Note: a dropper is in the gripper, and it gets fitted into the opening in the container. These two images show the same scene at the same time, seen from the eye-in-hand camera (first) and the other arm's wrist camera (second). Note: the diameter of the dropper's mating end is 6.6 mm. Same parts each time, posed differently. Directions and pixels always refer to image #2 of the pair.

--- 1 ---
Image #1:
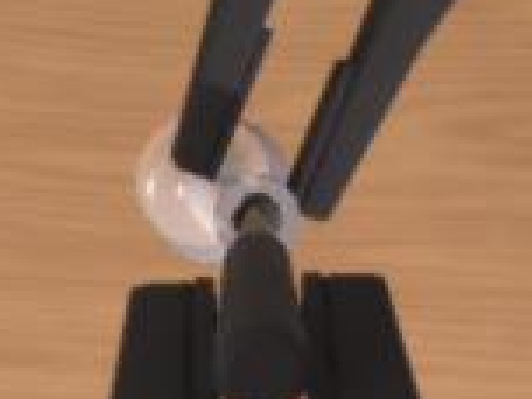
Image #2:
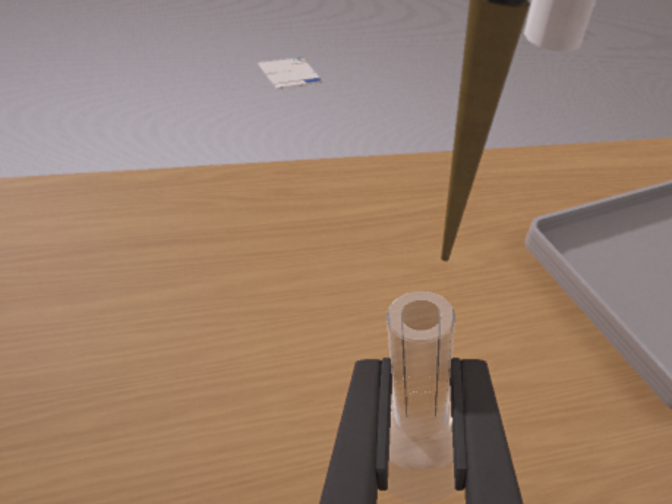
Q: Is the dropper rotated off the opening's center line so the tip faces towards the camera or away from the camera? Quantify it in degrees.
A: 5° towards
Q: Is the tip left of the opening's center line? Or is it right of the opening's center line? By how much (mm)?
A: 3.8 mm right
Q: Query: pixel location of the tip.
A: [444, 258]
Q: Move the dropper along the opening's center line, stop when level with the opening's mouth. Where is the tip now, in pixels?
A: [441, 321]

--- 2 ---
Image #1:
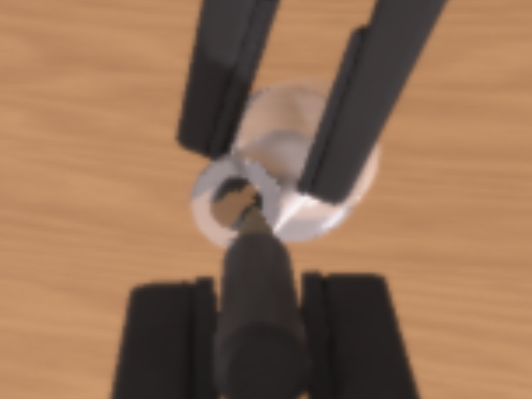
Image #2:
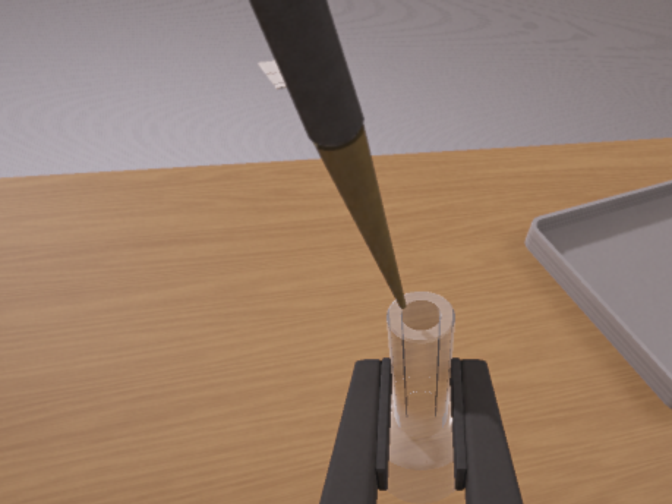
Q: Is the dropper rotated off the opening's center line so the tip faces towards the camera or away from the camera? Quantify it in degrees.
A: 5° away
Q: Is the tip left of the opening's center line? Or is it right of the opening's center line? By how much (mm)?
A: 3.2 mm left
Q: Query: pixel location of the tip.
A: [403, 305]
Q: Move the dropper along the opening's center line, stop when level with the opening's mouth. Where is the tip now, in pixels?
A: [403, 317]
